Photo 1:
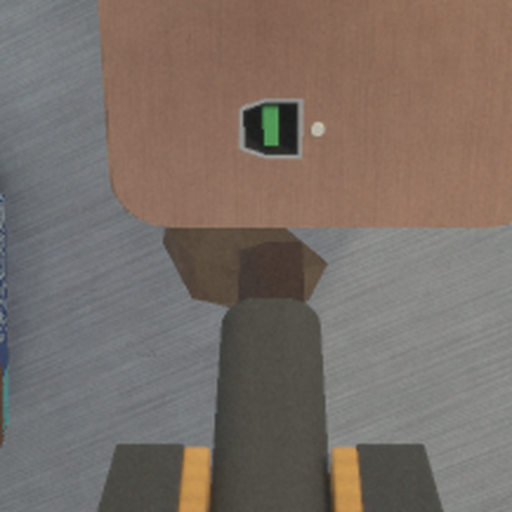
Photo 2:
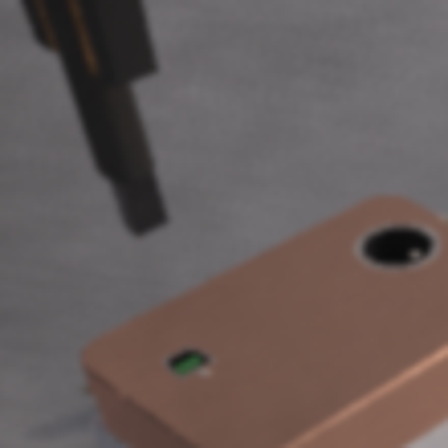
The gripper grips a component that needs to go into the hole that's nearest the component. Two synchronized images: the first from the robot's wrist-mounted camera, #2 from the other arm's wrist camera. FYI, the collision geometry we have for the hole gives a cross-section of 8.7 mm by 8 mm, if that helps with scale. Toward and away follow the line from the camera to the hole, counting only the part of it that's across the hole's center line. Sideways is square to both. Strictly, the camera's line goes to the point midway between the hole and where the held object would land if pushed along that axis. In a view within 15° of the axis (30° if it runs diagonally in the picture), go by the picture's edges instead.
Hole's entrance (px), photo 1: [271, 128]
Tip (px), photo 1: [271, 269]
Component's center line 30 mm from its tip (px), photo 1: [270, 457]
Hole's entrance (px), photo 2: [187, 361]
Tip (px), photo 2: [144, 224]
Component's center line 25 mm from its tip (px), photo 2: [107, 107]
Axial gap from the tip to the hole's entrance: 34.8 mm
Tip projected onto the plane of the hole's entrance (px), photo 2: [187, 361]
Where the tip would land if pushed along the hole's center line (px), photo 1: [271, 129]
